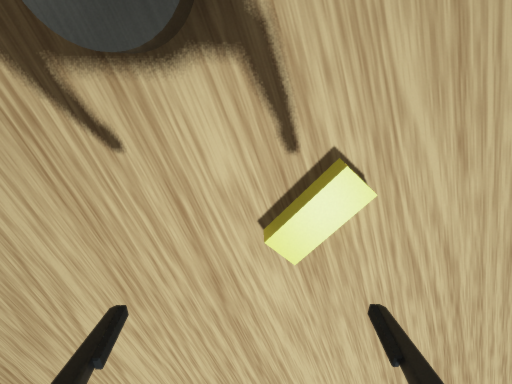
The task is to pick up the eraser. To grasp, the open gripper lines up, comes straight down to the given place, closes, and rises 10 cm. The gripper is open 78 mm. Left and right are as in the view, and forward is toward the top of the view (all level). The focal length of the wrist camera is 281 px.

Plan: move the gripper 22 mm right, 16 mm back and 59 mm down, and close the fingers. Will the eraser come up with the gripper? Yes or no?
No
